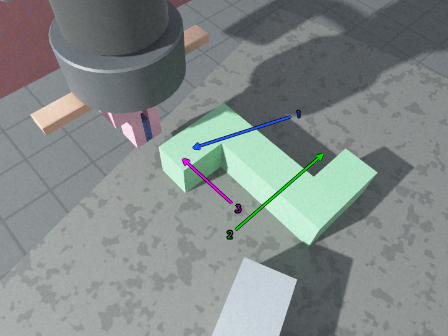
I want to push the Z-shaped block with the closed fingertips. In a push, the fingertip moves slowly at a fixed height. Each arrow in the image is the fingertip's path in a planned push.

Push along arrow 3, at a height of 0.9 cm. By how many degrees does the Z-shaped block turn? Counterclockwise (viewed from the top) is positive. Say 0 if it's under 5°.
-9
